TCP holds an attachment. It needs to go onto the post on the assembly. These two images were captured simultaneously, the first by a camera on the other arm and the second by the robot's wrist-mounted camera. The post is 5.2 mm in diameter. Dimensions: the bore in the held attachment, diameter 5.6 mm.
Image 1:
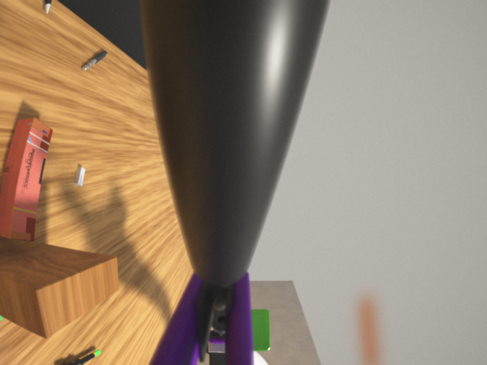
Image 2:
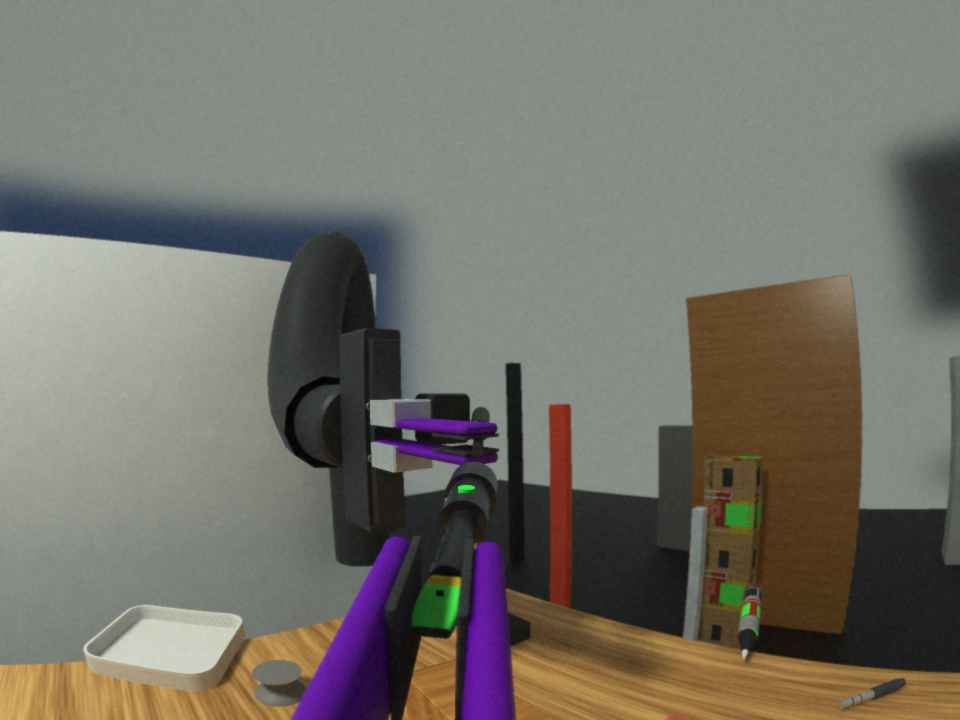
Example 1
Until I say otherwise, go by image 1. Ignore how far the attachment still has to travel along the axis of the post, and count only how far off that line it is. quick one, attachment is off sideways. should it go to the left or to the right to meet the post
to the left
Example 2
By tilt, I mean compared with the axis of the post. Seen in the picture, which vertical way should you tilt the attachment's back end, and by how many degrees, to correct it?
Up, 3°
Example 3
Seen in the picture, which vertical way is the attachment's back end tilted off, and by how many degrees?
Down, 3°
